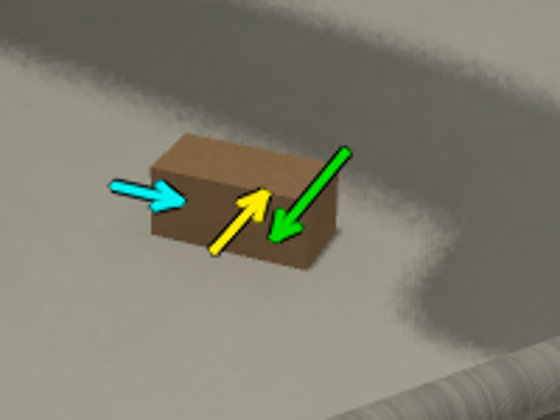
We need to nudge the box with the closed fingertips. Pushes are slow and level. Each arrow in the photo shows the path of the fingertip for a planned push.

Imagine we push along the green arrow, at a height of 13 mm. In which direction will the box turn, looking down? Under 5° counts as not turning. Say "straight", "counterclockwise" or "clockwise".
clockwise

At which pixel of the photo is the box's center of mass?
(244, 200)
